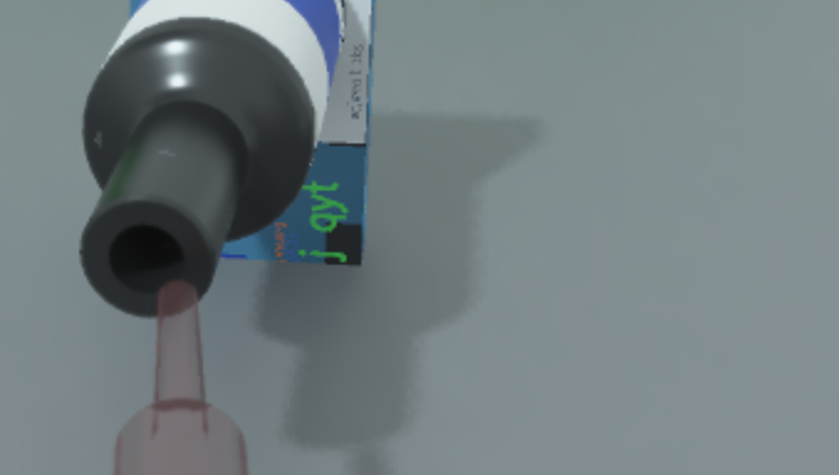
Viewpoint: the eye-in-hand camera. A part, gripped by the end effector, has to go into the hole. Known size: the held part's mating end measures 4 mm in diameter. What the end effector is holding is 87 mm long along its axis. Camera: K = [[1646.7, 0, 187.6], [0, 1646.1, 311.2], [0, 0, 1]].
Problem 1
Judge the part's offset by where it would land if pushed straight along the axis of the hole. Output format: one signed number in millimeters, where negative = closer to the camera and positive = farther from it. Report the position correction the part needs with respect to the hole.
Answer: -1
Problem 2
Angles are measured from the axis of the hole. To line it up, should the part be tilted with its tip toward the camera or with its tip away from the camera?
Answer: Tilt it 4° with its tip toward the camera.
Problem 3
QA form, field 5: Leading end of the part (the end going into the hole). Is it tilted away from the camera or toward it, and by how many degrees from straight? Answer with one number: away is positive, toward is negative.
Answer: 4°
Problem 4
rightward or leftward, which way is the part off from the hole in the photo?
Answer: rightward
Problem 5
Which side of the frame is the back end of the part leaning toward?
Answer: Right
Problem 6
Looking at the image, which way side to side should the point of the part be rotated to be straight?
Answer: Right
